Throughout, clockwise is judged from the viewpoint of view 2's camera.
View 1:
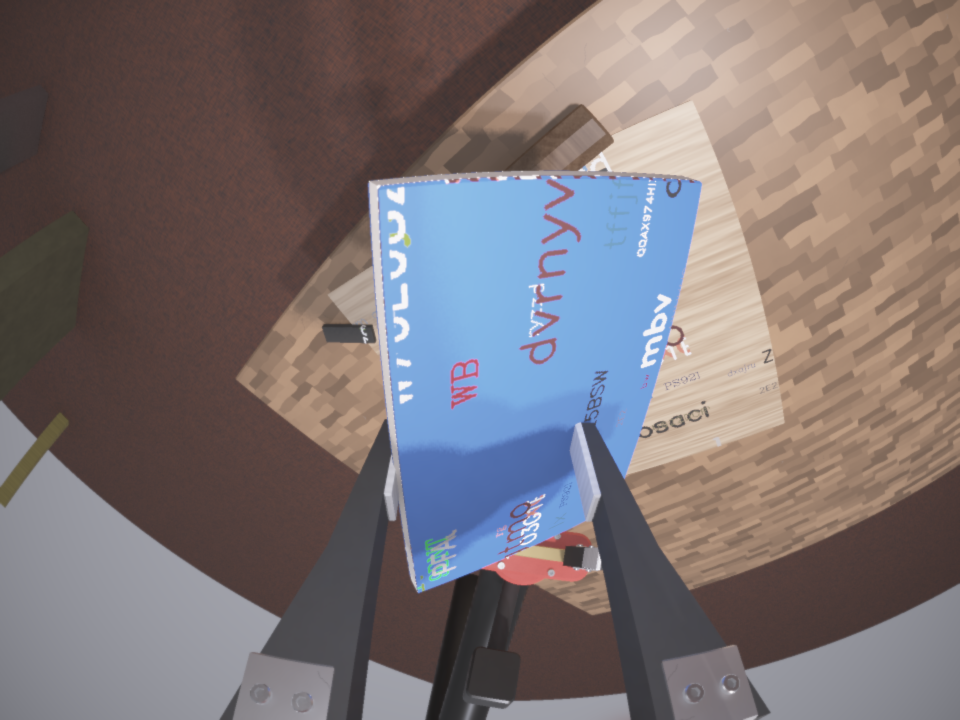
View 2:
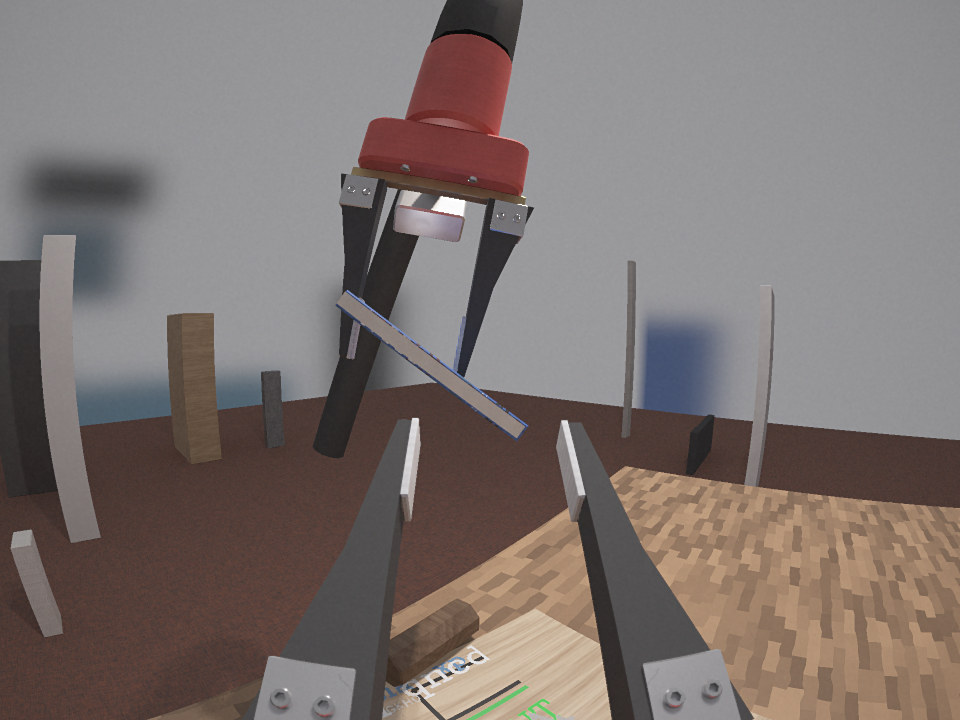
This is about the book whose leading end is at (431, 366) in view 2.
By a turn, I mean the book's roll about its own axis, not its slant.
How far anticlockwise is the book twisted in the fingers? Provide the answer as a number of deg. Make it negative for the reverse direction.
-26.7
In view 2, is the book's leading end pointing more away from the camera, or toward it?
toward
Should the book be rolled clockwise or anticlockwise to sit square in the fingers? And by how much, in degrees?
anticlockwise, 26.7°
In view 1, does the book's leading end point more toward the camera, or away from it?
away
